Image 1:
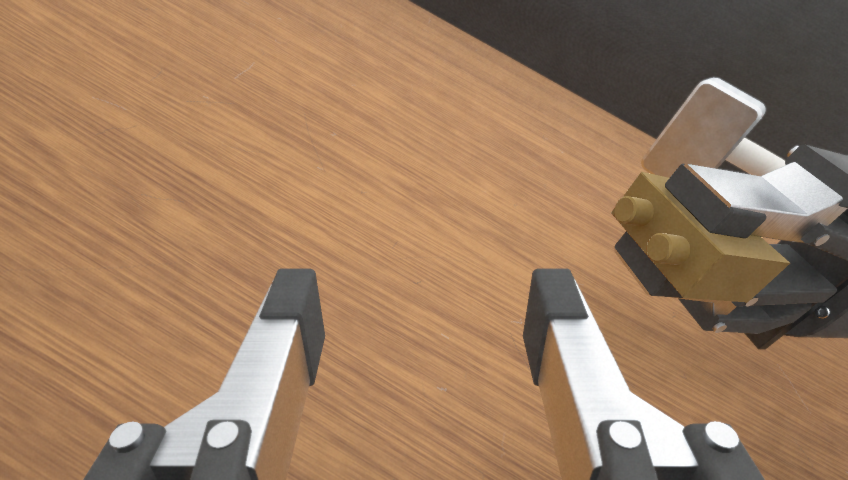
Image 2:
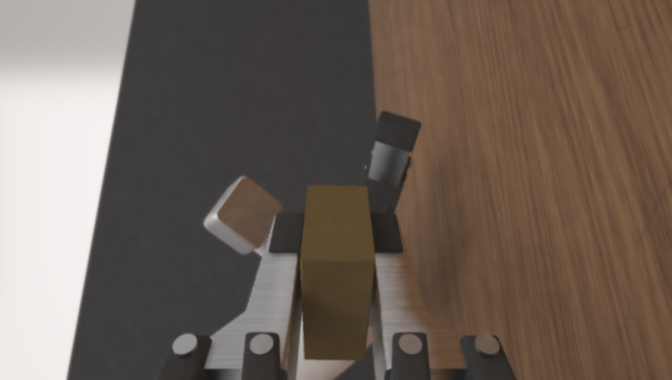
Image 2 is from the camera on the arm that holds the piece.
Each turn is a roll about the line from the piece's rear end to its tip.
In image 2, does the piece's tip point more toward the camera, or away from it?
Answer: Away

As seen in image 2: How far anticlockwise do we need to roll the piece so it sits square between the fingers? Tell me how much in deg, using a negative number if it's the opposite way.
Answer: +1

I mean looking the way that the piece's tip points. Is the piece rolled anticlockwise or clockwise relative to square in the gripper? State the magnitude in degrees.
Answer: Clockwise, 1 degree

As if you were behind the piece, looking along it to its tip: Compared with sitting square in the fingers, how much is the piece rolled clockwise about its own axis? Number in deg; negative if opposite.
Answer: +1
